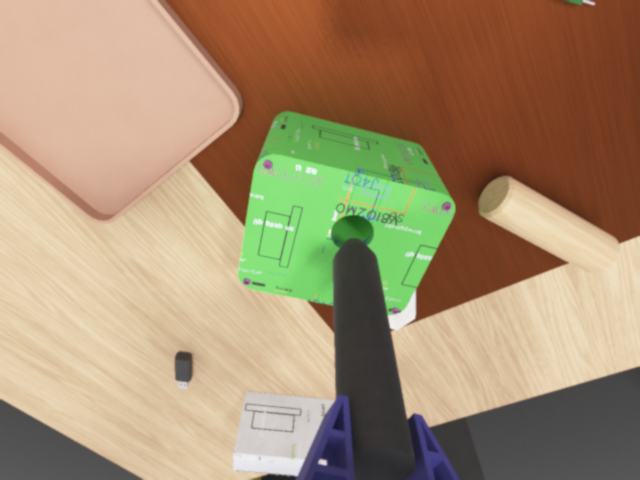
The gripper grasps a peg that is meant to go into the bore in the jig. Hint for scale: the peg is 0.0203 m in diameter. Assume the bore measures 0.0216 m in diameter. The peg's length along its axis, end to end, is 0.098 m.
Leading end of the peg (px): (353, 247)
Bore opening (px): (352, 233)
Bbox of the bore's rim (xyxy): [330, 214, 374, 251]
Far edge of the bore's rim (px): (353, 251)
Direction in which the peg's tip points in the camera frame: [0.01, -0.56, 0.83]
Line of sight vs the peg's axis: 36°
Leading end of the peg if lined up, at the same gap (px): (353, 246)
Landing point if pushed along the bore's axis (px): (352, 234)
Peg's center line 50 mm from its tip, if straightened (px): (361, 327)
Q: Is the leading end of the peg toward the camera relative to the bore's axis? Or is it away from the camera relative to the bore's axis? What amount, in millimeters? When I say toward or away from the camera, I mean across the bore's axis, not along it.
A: Away, 1 mm
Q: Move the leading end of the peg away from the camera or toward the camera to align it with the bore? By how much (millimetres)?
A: Toward, 1 mm
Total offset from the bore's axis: 1 mm
